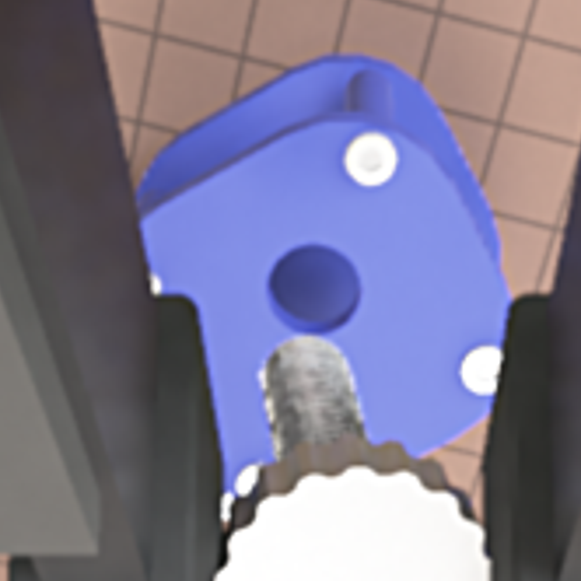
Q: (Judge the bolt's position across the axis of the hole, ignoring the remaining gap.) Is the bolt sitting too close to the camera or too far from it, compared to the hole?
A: Too close
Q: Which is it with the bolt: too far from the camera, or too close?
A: Too close to the camera, 1 mm.
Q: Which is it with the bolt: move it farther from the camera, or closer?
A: Move it farther from the camera, 1 mm.
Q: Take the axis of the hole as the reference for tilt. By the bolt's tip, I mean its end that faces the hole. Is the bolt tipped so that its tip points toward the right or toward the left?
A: Its tip points toward the left.
